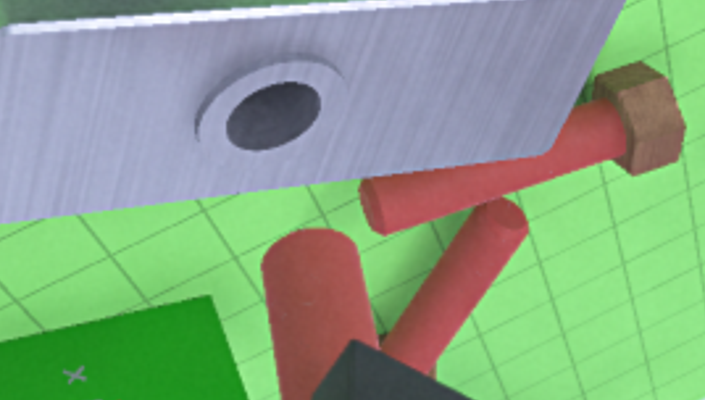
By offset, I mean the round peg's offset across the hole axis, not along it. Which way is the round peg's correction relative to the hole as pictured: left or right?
Right
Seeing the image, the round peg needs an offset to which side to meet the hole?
The right
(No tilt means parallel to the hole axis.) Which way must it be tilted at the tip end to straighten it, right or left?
left
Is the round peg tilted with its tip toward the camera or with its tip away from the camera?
It's tilted 9.6° with its tip away from the camera.
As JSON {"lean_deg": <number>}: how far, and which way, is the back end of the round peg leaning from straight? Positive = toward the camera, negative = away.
{"lean_deg": 9.6}
